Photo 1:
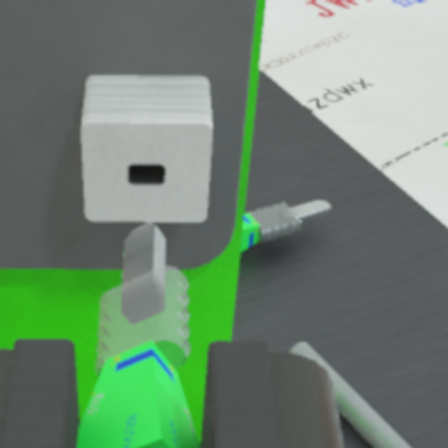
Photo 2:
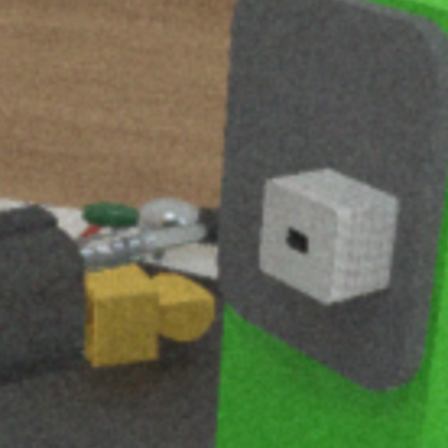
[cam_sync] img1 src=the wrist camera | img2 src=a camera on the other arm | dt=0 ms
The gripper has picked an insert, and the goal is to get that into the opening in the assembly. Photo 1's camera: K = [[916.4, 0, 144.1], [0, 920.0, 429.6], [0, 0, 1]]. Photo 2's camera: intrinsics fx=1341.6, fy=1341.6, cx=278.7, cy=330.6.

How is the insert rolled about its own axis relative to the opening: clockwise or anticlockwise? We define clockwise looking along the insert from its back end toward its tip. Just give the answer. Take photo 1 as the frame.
Anticlockwise
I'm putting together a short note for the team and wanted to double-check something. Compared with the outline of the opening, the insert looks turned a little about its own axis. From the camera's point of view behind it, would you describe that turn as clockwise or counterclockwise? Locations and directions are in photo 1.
Counterclockwise
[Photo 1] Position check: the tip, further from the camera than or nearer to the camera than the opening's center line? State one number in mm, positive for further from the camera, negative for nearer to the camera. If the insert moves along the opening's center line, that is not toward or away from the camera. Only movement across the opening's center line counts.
-5
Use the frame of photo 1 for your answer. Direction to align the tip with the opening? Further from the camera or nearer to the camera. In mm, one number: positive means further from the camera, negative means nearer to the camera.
+5
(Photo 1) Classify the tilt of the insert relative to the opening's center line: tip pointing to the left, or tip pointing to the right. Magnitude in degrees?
0°
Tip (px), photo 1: (144,230)
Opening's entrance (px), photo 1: (146,174)
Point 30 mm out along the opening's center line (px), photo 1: (143,304)
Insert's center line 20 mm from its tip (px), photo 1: (142,332)
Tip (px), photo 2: (200,232)
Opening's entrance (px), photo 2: (297,241)
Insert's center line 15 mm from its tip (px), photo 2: (124,247)
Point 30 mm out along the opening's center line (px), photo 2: (156,272)
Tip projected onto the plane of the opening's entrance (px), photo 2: (299,211)
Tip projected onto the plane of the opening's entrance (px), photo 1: (146,142)
